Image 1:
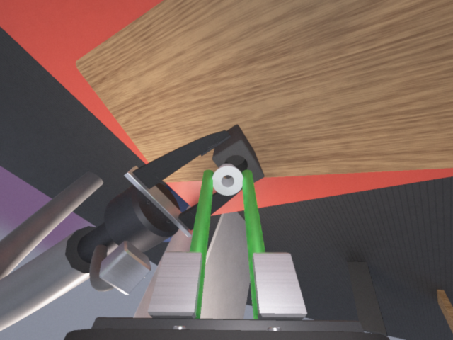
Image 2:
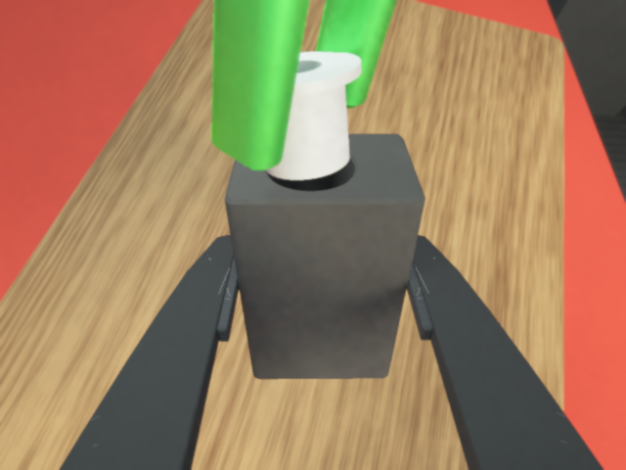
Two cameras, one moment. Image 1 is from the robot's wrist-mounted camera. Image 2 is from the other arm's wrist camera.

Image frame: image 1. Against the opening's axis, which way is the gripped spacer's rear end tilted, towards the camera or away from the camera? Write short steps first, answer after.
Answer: If it were straight, the gripped spacer would be seen about 27° from end-on
It's seen about 19° from end-on
Its rear end leans 27 - 19 = 8° towards the camera, so its leading end points away from the camera
So: towards
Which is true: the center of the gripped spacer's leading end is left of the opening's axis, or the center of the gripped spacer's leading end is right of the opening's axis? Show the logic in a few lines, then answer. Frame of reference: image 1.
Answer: Leading end at (227, 173), opening at (236, 166)
Gap along the axis ≈ 7.1 mm
Pushed straight in, it lands at (227, 170)
Its miss has a component of 8.9 px left
Scale that way ≈ 1.0 px/mm
Offset = 8.9 / 1.0 = 8.9 mm
So: left
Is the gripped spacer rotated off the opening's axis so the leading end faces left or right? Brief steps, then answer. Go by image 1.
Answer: Leading end at (227, 173)
20 mm back along its center line: (227, 180)
If it were straight, that would be at (227, 183)
The difference has a component of 0.6 px right
At about 1.16 px/mm, that's 0.6 / 1.16 = 0.5 mm
Its rear end leans asin(0.5 / 20) = 1° that way, so its leading end points left
So: left
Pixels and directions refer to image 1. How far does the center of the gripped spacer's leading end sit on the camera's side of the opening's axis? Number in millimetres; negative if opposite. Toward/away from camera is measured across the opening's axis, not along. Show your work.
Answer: Image 1: leading end at (227, 173), opening at (236, 166)
Image 2: leading end at (306, 159), opening at (310, 164)
Let g be the gap along the axis, d the offset away from image 1's camera, and s the offset to the right in image 1
s ≈ -8.9 mm
In image 1 it looks 6.2 mm out along the axis: 0.42 g + 0.9 d + 0.06 s = 6.2
In image 2 it looks 1.2 mm out along the axis: 0.86 g - 0.26 d + 0.44 s = 1.2
Solving: g = 7.2 mm, d = 4.1 mm
So: -4.1
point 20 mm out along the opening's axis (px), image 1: (237, 175)
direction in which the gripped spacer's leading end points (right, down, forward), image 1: [-0.01, -0.31, 0.95]
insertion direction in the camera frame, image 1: [0.01, -0.44, 0.90]
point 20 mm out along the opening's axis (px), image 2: (310, 88)
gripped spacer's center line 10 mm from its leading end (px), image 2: (301, 117)
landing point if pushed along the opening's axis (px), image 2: (306, 185)
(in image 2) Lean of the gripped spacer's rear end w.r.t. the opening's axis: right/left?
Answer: left
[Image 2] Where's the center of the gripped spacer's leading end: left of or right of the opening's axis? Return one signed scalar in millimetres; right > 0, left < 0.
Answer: -1.0
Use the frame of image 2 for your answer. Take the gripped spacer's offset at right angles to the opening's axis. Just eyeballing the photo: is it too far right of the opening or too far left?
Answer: It's too far left.
